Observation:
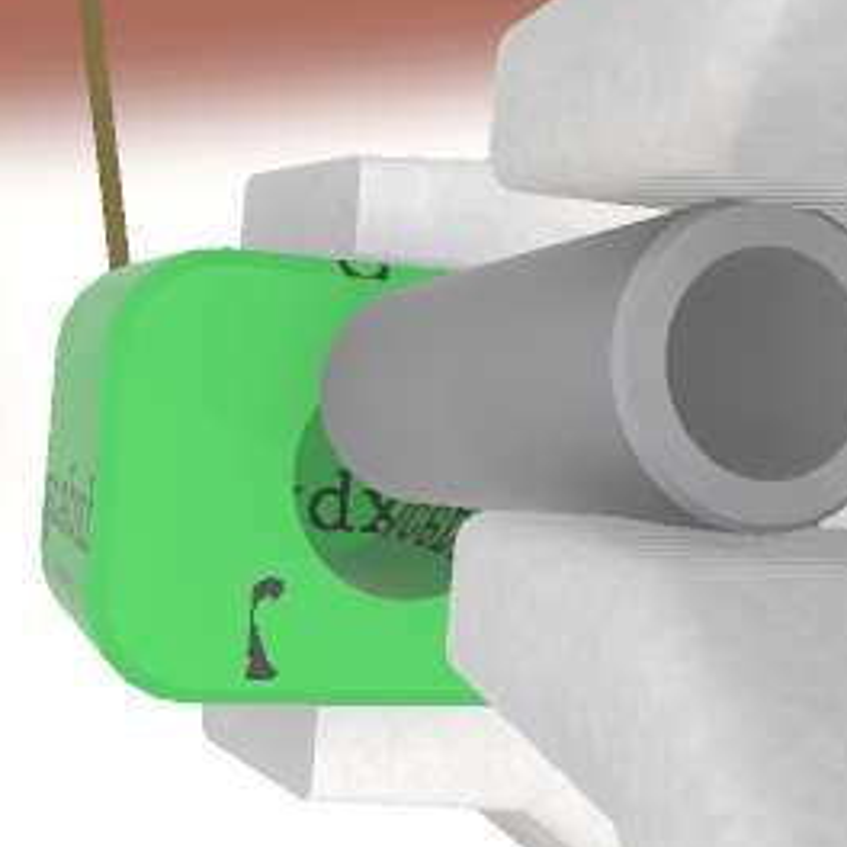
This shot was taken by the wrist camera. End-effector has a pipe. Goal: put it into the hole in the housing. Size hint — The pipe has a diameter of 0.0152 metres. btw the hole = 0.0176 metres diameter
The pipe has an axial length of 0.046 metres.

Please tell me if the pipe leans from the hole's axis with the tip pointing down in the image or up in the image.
Down
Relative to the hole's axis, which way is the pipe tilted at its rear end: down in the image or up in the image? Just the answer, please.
Up
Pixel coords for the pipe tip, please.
(424, 394)
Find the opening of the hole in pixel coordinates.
(413, 477)
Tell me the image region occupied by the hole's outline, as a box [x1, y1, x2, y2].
[293, 354, 527, 600]
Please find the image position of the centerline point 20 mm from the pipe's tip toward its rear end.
(538, 384)
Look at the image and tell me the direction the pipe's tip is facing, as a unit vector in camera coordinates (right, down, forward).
[-0.37, 0.05, 0.93]
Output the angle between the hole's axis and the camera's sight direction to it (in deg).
20
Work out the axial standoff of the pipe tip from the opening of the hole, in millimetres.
1.8
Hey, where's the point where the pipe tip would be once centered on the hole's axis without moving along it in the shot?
(421, 479)
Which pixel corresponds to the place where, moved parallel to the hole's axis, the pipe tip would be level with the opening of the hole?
(416, 393)
